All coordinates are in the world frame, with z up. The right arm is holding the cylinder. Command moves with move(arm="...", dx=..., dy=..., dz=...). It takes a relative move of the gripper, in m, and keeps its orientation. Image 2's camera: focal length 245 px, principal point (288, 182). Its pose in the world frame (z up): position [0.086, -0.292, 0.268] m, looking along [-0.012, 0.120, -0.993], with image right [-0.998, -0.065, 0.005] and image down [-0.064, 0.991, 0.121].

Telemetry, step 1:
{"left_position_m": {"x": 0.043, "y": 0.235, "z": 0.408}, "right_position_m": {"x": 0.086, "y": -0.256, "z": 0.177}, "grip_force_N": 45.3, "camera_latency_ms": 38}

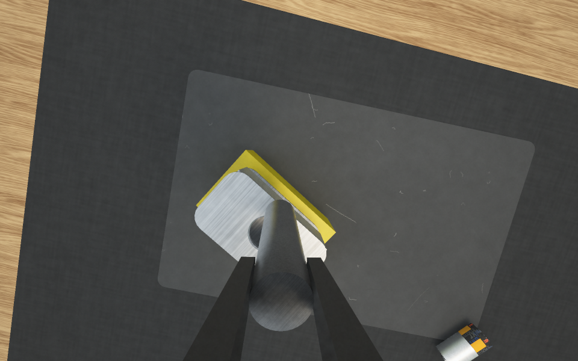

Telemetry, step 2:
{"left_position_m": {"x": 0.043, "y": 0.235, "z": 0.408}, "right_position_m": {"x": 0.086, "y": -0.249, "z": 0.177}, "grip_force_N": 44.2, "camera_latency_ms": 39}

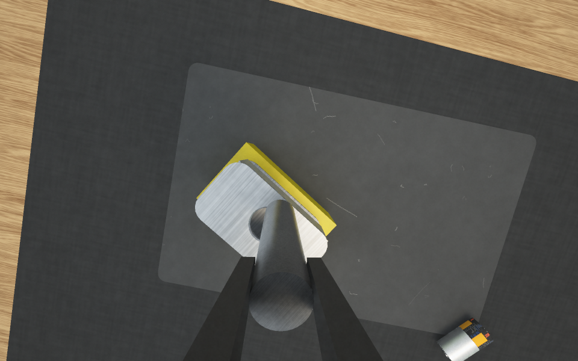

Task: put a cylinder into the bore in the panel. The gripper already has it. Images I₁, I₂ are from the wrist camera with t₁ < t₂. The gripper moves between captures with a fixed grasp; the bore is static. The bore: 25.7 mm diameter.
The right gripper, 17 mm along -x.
move(arm="right", dx=-0.017, dy=0.000, dz=0.000)

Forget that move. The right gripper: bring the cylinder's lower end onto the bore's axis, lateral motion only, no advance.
move(arm="right", dx=0.009, dy=0.012, dz=0.000)
